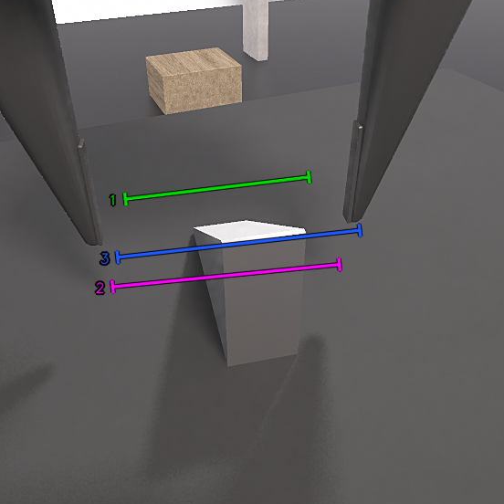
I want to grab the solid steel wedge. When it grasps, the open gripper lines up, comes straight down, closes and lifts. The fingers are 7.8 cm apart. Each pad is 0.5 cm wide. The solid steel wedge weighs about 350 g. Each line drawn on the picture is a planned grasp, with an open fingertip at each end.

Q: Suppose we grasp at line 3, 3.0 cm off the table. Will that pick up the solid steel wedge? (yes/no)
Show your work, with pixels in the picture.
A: Open fingertips: (117, 257) and (359, 230)
Way in: clear.
The fingers overlap it by 0.7 cm from their tips.
Width at the pads: 2.2 cm
Once gripped, the pads press on it head-on.
Weight: about 350 g
Center of mass: (244, 269), 0.4 cm horizontally from the middle of where it's gripped
The pads can hold that.
Answer: yes
